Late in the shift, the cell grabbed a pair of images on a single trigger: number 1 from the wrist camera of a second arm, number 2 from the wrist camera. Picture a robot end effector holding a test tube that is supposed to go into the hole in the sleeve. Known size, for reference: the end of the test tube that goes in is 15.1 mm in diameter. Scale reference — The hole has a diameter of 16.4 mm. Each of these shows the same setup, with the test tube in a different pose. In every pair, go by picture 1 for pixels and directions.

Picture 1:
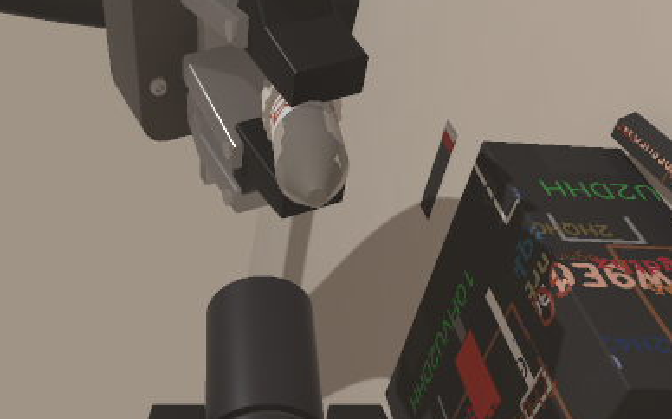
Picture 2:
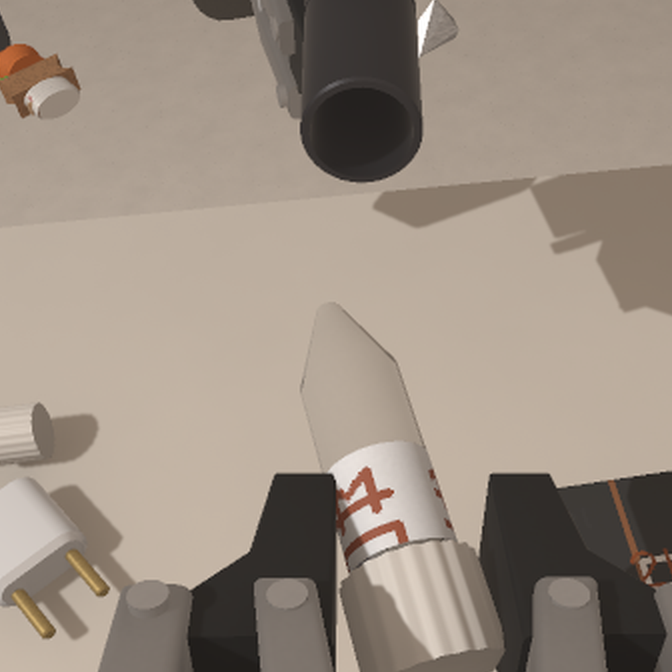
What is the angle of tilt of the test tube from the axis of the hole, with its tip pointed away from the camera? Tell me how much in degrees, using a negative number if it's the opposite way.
-14
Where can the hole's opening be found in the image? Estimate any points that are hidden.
(259, 313)

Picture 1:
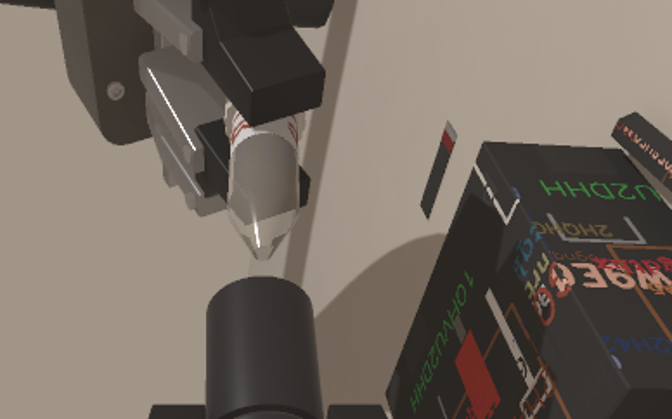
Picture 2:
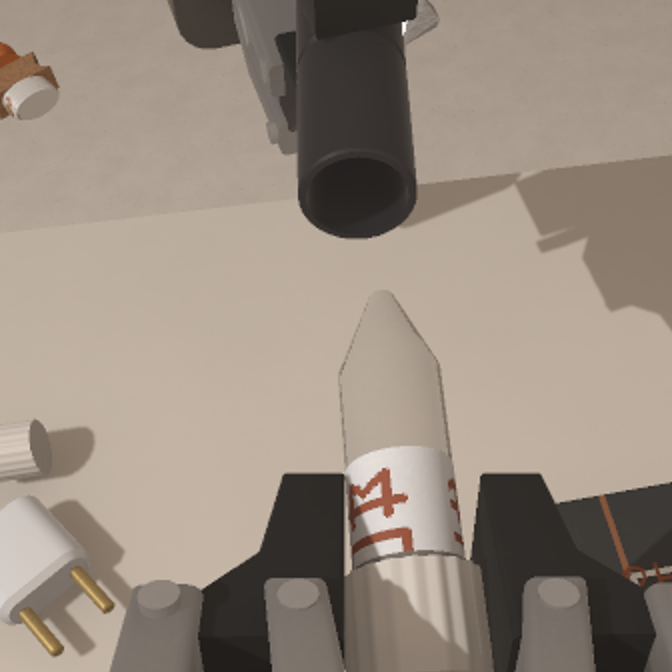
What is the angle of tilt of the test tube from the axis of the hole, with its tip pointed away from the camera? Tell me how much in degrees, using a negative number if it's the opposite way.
-2
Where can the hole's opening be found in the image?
(259, 313)

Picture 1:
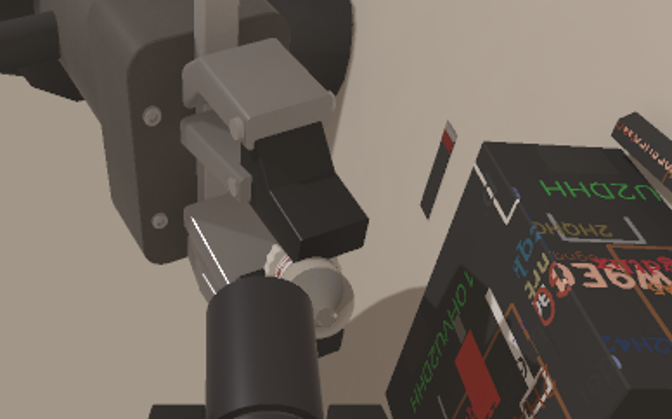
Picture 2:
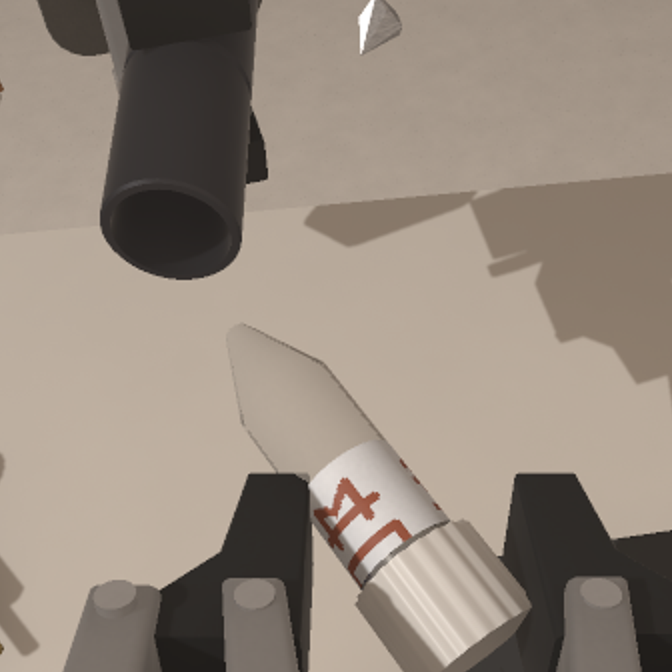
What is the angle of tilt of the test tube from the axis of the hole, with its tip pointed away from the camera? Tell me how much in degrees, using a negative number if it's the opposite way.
-34
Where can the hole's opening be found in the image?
(259, 313)

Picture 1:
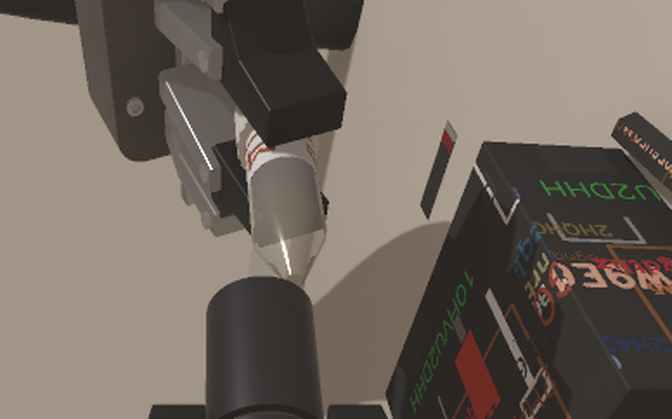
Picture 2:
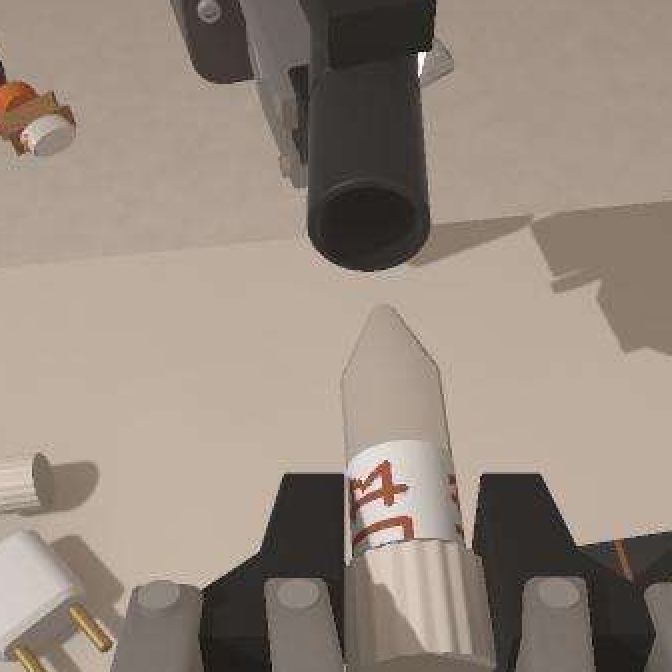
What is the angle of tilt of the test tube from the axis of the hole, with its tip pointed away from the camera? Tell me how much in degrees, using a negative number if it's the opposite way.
-3
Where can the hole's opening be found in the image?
(259, 313)
